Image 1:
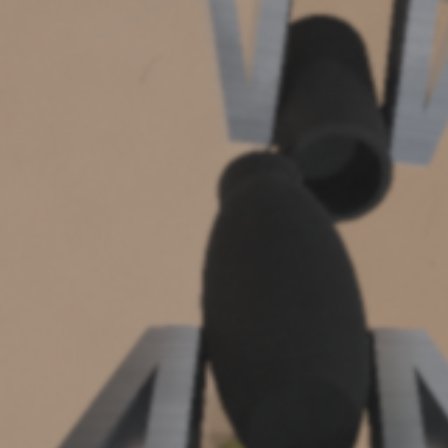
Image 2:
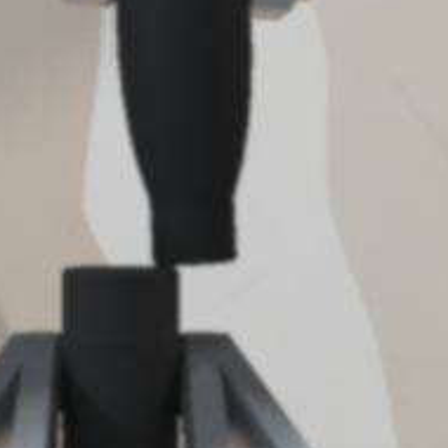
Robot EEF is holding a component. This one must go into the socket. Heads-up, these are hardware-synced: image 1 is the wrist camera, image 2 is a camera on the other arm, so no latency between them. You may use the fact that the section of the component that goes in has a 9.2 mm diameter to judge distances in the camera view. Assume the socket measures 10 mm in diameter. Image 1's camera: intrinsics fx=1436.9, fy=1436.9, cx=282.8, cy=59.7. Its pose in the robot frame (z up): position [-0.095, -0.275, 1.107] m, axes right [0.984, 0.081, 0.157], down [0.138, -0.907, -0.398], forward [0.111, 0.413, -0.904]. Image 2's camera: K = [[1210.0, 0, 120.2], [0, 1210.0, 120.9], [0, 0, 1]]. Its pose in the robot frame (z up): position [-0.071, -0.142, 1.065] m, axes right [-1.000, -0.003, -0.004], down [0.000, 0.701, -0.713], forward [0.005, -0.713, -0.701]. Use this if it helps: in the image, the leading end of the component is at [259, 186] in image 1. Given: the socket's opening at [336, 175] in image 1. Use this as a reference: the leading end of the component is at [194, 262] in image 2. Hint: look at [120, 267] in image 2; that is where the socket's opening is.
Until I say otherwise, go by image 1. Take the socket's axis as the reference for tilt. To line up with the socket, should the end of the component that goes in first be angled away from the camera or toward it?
toward

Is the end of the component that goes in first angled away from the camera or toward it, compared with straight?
away

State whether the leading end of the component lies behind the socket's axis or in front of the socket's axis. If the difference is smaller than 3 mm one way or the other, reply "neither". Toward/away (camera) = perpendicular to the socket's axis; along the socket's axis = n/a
neither

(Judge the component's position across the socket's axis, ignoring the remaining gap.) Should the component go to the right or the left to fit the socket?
It should go to the right.

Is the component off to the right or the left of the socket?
It's off to the left.

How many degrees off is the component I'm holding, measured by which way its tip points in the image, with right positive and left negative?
-3°

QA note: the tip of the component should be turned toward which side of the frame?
Right
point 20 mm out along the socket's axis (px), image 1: [352, 281]
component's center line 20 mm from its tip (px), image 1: [277, 284]
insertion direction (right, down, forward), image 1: [-0.04, -0.42, 0.90]
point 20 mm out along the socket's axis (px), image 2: [120, 77]
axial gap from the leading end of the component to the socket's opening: 0 mm
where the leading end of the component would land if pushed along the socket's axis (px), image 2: [194, 266]
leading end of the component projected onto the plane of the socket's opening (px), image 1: [259, 184]

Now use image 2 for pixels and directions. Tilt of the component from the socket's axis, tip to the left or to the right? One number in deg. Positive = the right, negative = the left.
+3

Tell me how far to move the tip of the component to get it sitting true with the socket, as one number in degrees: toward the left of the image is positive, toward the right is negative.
3°

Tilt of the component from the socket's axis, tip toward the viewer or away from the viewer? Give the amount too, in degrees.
3° away

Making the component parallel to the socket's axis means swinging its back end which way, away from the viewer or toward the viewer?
away
